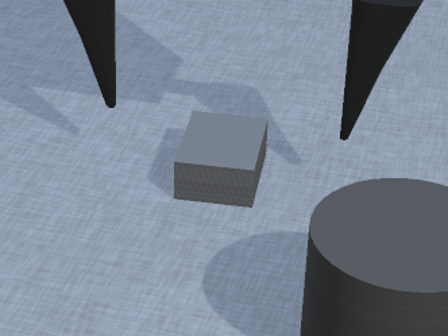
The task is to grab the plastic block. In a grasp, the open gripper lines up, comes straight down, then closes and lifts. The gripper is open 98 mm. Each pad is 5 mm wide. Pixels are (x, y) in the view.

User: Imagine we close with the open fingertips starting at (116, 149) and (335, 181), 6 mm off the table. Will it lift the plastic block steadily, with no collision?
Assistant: Yes
